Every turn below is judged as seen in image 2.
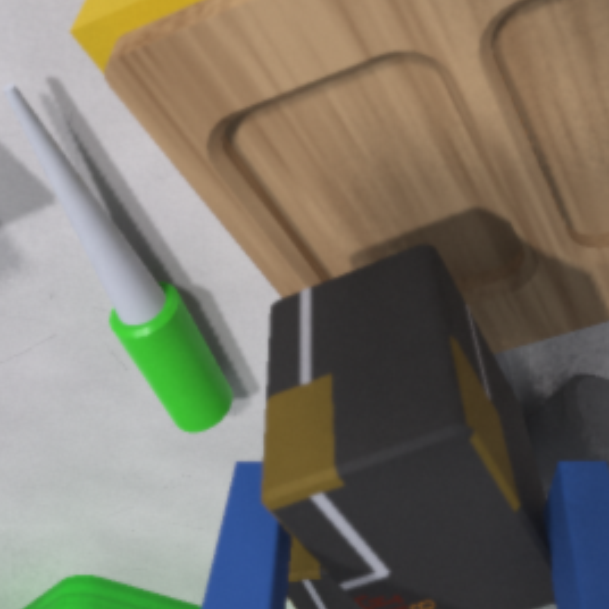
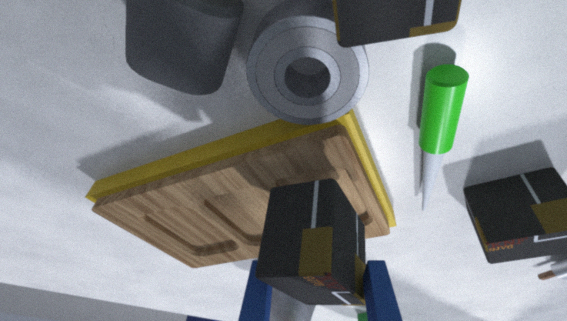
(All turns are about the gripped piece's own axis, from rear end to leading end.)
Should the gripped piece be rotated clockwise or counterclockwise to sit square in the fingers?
clockwise
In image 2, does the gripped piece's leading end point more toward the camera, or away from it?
away
